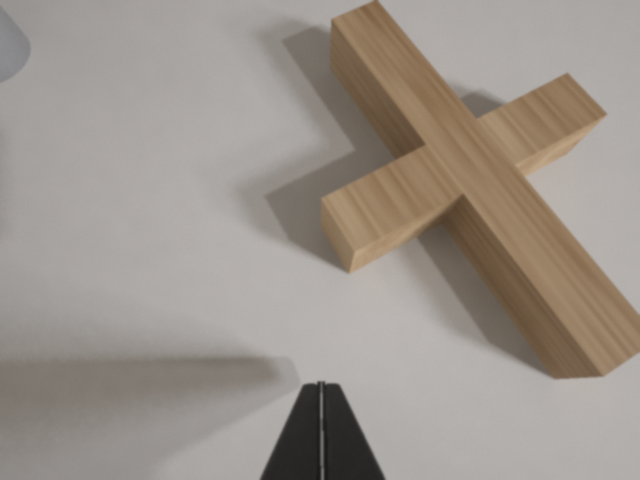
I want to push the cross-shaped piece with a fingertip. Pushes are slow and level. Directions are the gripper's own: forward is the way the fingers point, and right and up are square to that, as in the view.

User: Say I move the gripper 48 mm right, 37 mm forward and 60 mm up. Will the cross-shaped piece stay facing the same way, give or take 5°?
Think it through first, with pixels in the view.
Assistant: The push goes from (321, 393) to (474, 150).
In the view, it goes mostly up.
The center of mass is at (458, 173).
The push's line passes through the center of mass.
Pushing up, through the center of mass, slides it with almost no turn.
Answer: Yes.
